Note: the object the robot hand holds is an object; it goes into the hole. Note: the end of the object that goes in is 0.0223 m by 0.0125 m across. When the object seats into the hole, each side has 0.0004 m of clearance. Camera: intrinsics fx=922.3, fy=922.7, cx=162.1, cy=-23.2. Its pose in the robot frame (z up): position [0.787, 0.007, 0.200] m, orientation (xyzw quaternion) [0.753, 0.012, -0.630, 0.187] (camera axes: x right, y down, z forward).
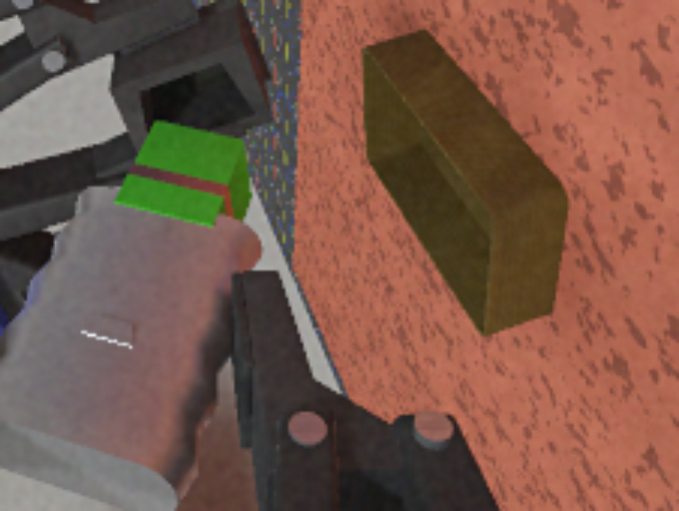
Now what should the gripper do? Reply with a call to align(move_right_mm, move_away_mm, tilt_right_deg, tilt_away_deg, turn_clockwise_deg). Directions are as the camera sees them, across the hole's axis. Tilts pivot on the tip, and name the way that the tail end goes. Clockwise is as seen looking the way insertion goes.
align(-1.1, -3.3, 17, -11, -25)

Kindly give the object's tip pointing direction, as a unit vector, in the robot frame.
[-0.84, 0.13, -0.53]

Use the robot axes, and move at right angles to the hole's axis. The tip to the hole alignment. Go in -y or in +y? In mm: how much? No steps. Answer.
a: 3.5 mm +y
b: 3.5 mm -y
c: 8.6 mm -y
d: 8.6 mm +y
a

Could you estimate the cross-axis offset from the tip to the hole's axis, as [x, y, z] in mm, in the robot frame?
[-0.1, 3.5, 0.5]

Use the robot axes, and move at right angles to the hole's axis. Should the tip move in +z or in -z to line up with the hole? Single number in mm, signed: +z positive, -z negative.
0.5

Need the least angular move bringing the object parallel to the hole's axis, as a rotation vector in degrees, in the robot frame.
[-2, 19, 7]
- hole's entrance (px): [191, 105]
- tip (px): [198, 154]
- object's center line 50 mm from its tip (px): [105, 371]
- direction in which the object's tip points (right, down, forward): [0.30, -0.47, 0.83]
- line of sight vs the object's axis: 43 deg
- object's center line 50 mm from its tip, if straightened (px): [205, 331]
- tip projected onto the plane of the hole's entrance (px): [197, 119]
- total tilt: 20 deg
